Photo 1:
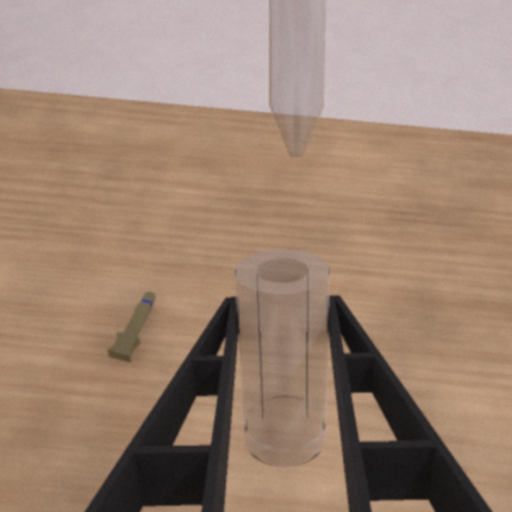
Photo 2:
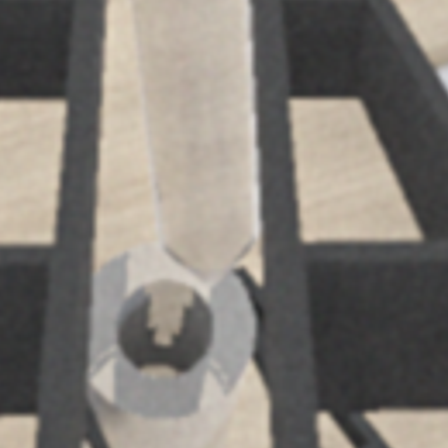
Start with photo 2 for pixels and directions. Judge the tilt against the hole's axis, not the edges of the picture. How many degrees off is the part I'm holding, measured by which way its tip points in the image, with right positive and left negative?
6°

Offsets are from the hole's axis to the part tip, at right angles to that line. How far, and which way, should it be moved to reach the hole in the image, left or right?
4.1 mm left

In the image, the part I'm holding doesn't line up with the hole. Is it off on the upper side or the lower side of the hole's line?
lower

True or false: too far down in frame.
True

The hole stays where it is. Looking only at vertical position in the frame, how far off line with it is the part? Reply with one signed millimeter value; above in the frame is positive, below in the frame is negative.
-1.4 mm

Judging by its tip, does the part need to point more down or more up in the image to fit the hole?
up
